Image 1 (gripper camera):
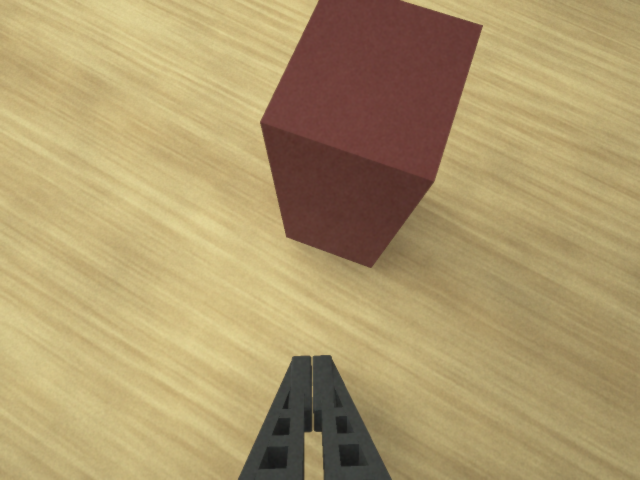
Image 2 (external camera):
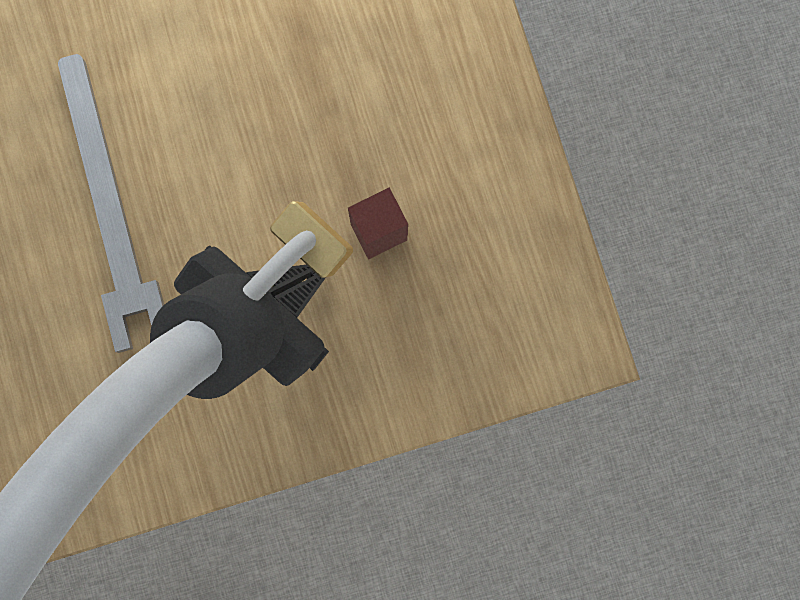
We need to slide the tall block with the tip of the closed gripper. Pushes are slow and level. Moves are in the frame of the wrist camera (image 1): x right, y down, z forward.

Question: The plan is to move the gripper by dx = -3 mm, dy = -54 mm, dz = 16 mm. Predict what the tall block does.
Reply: It slides, and turns clockwise by about 30° (seen from above).
